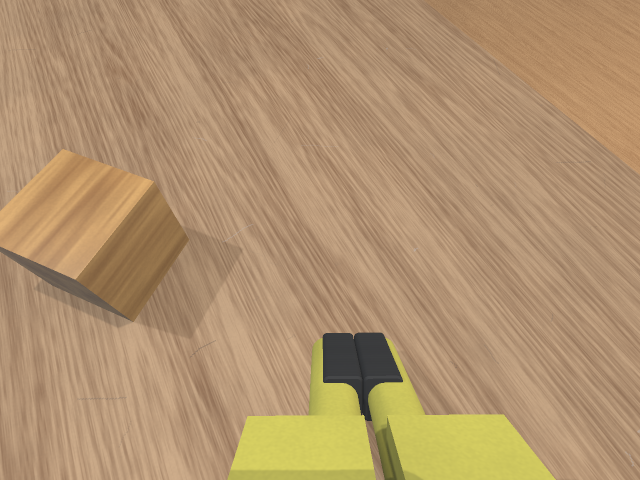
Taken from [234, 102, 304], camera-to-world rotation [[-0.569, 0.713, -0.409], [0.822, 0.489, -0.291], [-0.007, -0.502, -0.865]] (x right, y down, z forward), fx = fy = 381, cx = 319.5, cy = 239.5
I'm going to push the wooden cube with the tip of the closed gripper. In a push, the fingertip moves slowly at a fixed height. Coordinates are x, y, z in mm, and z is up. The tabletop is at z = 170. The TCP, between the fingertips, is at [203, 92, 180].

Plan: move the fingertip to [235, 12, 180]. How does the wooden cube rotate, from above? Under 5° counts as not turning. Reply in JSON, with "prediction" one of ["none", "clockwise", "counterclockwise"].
{"prediction": "clockwise"}
